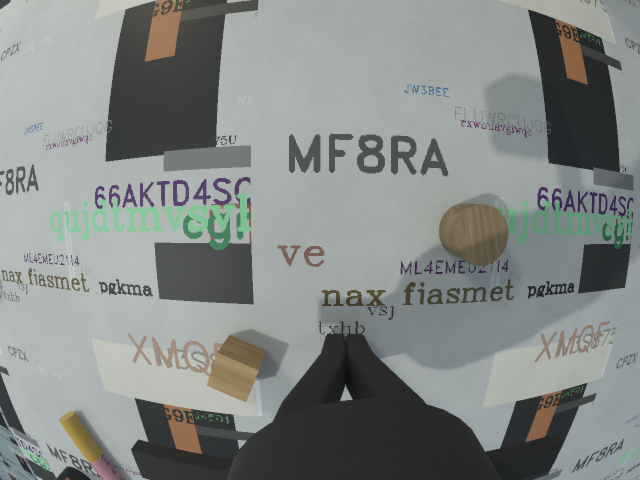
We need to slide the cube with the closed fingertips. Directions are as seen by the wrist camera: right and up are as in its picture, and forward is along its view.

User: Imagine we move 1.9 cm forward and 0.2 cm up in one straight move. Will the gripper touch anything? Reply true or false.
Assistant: true
